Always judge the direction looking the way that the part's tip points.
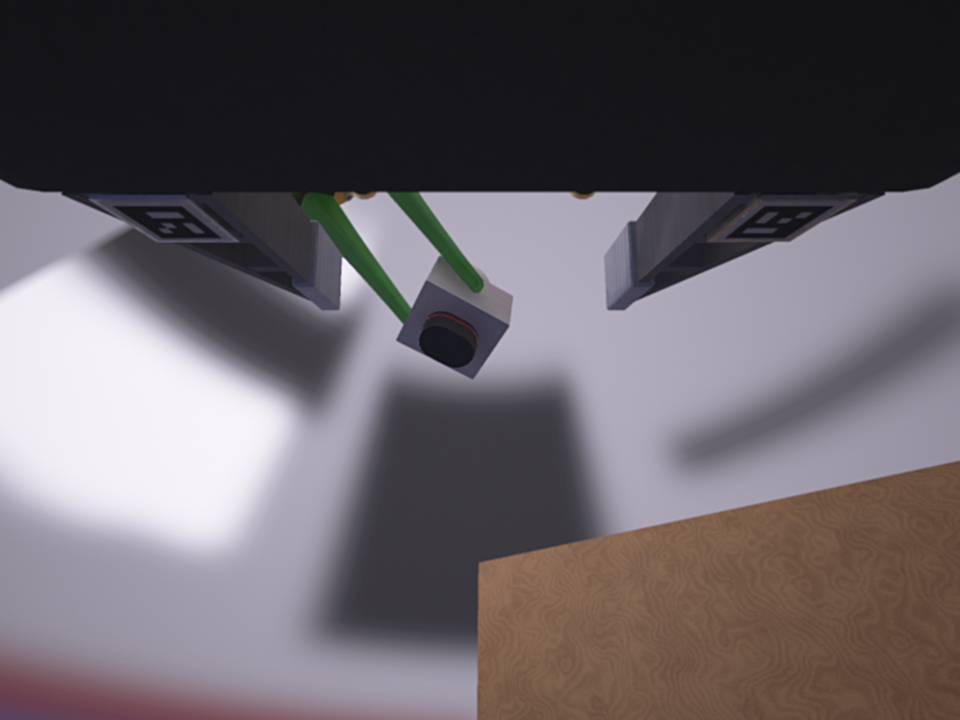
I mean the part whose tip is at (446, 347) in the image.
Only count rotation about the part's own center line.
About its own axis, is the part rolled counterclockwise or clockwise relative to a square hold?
clockwise
